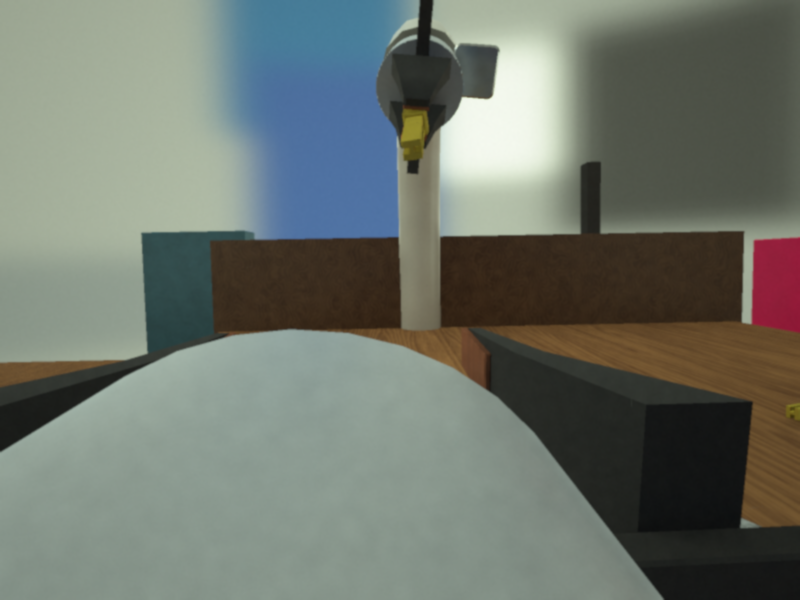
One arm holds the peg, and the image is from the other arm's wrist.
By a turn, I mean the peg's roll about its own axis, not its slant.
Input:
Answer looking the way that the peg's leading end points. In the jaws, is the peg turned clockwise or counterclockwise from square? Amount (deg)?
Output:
14 deg clockwise

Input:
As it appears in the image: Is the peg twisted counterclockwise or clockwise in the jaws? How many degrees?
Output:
14 deg counterclockwise

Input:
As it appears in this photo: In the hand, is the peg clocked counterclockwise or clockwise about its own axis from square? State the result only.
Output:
Counterclockwise

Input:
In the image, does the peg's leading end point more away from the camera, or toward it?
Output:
Toward

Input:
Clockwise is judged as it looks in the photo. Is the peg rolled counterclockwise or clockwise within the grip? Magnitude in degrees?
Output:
14 deg counterclockwise
